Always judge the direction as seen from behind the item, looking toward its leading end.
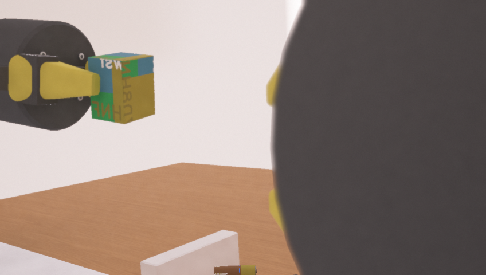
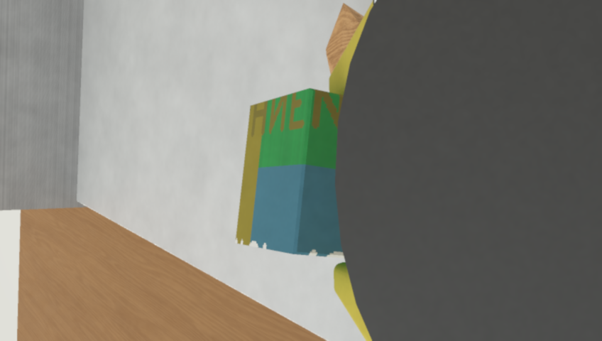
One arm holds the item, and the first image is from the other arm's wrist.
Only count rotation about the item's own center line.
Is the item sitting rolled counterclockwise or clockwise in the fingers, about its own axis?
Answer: Clockwise
